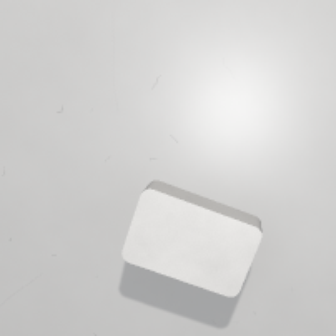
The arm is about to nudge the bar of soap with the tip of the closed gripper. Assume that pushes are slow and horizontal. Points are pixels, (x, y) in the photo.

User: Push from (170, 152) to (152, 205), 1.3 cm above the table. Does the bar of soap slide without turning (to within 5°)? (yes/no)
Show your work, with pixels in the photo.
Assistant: In the photo, it goes mostly down.
The center of mass is at (193, 238).
The push's line passes left of the center of mass.
Pushing down, left of the center of mass, turns it counterclockwise.
Answer: no
